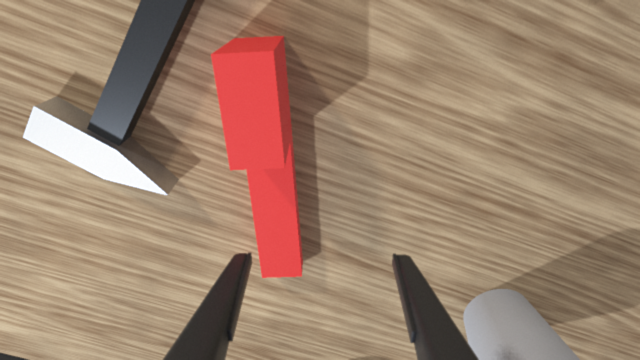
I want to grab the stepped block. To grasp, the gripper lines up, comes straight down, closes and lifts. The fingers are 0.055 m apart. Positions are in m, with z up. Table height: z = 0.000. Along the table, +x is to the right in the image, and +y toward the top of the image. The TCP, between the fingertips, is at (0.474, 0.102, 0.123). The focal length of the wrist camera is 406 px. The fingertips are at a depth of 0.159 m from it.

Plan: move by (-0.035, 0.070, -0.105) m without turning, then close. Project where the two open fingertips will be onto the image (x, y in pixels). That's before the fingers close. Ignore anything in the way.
(209, 34) and (309, 35)

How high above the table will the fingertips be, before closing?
0.017 m

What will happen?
It slips out as the fingers close.

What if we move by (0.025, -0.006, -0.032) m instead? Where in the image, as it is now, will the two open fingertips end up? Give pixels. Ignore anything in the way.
(316, 226) and (433, 227)

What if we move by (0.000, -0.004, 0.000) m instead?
(252, 265) and (391, 266)
